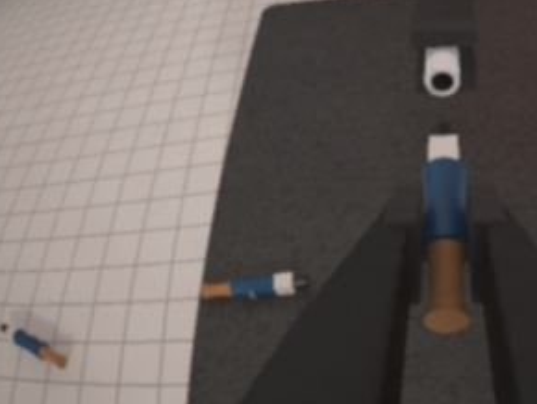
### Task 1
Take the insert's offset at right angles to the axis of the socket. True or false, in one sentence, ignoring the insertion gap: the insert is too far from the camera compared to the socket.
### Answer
True, it is too far from the camera.

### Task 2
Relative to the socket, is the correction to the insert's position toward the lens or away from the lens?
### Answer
Toward the lens
